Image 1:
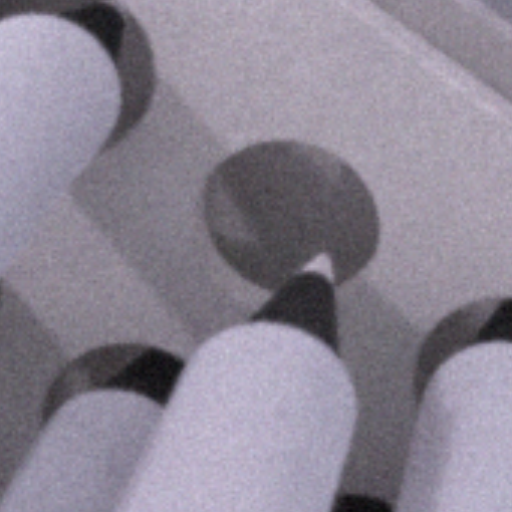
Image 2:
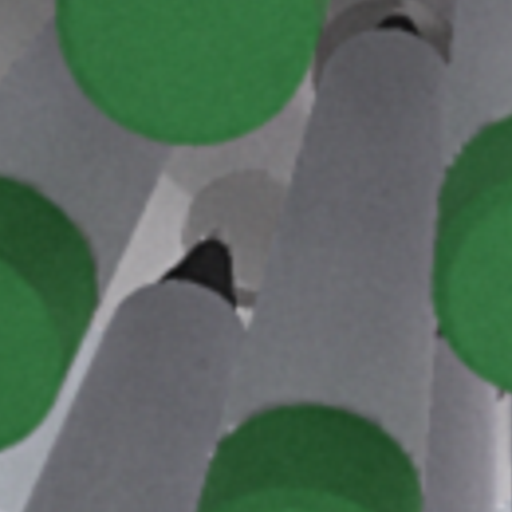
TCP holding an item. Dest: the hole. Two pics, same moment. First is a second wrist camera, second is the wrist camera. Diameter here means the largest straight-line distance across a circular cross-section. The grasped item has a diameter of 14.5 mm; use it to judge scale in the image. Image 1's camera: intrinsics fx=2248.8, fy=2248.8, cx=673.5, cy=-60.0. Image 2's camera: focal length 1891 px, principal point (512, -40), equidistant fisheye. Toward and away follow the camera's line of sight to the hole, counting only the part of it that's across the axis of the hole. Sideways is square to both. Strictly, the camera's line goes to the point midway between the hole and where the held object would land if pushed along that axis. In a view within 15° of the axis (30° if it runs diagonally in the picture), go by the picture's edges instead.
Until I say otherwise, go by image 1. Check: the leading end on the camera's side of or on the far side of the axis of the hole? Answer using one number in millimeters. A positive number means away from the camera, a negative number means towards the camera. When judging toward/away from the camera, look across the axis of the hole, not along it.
0.6
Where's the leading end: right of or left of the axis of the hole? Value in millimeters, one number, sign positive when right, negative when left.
4.4
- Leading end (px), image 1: (323, 260)
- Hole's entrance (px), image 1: (286, 228)
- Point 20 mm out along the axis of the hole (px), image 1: (248, 311)
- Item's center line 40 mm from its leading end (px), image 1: (246, 458)
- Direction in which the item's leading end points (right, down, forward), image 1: [0.00, -0.24, 0.97]
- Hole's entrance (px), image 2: (257, 241)
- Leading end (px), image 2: (221, 230)
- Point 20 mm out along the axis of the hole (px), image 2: (234, 315)
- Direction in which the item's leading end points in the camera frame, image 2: [0.00, -0.24, 0.97]
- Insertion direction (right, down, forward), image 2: [0.00, -0.25, 0.97]
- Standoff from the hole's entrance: 2.3 mm
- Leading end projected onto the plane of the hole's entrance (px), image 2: (224, 222)
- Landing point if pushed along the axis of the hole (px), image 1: (326, 251)
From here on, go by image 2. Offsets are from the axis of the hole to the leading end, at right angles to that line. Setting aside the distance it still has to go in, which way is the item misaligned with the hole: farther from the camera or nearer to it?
Nearer
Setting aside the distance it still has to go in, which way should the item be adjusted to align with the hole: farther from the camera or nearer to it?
Farther
